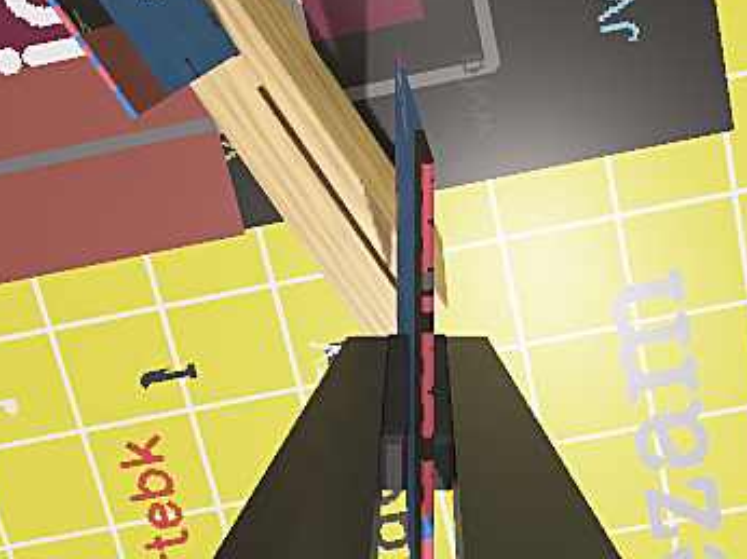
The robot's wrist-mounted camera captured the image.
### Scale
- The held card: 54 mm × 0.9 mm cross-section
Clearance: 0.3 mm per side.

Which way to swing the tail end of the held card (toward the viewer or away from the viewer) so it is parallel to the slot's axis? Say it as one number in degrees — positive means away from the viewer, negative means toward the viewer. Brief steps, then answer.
Tip at (397, 184)
50 mm back along its center line: (408, 294)
If it were straight, that would be at (386, 320)
The difference has a component of 29.3 px toward the viewer
At about 7.13 px/mm, that's 29.3 / 7.13 = 4.1 mm
Its tail end leans asin(4.1 / 50) = 5° that way, so its tip points away from the viewer
Answer: 5

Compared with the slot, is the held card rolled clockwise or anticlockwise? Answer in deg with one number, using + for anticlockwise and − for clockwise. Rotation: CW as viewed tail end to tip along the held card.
-33

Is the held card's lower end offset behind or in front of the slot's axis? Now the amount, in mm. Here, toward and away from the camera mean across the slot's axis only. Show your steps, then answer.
Tip at (397, 184), slot at (331, 191)
Gap along the axis ≈ 7.2 mm
Pushed straight in, it lands at (398, 172)
Its miss has a component of 31.7 px toward the viewer
Scale that way ≈ 4.45 px/mm
Offset = 31.7 / 4.45 = 7.1 mm
Answer: 7.1 mm in front

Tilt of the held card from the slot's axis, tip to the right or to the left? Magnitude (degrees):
2° left
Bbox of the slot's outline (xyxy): [258, 87, 400, 289]
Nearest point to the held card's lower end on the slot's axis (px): (326, 203)
